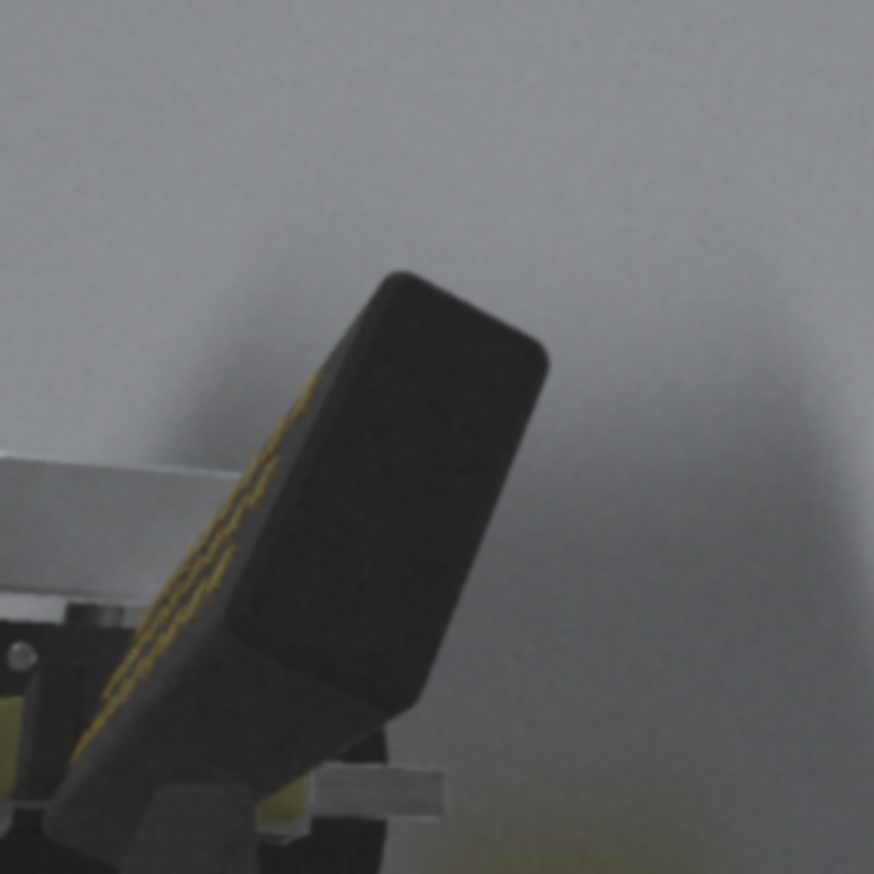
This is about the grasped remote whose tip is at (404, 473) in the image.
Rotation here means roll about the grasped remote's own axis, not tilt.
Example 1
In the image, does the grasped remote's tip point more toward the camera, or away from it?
toward
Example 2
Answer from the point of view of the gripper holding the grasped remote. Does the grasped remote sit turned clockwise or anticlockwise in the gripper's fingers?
anticlockwise
